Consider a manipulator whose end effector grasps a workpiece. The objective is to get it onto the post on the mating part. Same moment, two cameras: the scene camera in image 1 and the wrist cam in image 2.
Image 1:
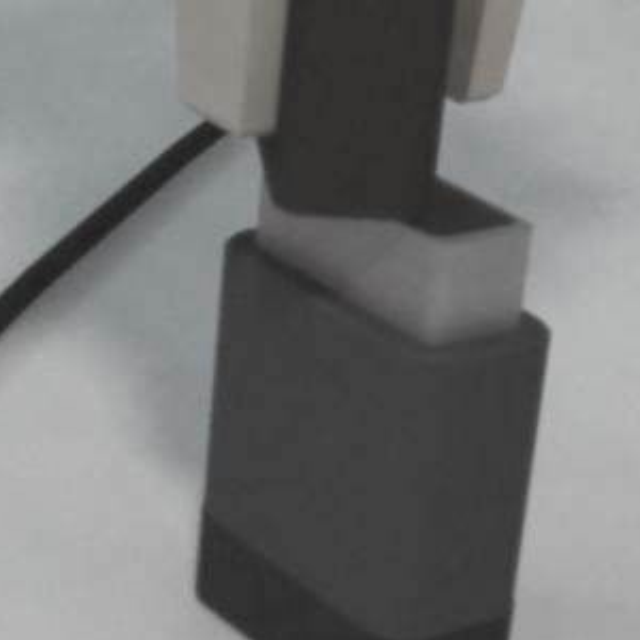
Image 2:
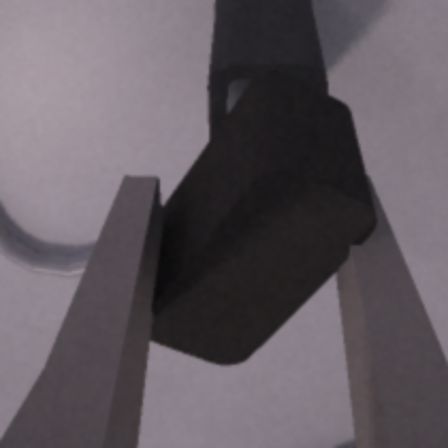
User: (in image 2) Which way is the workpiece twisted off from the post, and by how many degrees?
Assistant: Clockwise, 30.5°

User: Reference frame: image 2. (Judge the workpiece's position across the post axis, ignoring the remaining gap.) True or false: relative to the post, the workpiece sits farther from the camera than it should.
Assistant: False

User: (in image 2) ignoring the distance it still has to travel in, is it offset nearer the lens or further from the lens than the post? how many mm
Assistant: nearer the lens, 6 mm

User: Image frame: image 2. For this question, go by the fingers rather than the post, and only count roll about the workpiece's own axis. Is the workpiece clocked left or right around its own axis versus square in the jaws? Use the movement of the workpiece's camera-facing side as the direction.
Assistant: right

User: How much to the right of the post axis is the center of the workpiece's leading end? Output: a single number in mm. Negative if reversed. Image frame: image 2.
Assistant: -3

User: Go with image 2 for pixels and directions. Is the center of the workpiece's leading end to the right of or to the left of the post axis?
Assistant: left

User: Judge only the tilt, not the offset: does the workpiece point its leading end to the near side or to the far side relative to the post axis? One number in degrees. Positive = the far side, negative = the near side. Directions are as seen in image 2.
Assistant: 0.0
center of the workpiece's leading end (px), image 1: (335, 159)
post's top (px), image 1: (394, 185)
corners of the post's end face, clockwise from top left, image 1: (256, 145), (351, 130), (540, 228), (443, 246)
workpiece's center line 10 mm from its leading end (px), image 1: (345, 63)
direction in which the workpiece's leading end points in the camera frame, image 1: [-0.08, 0.89, 0.46]
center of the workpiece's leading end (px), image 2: (249, 173)
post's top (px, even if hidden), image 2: (268, 200)
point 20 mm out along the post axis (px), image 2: (272, 298)
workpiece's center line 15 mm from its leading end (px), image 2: (249, 244)
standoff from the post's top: 1 mm
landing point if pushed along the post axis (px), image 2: (249, 168)
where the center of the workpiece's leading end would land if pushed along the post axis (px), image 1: (334, 169)
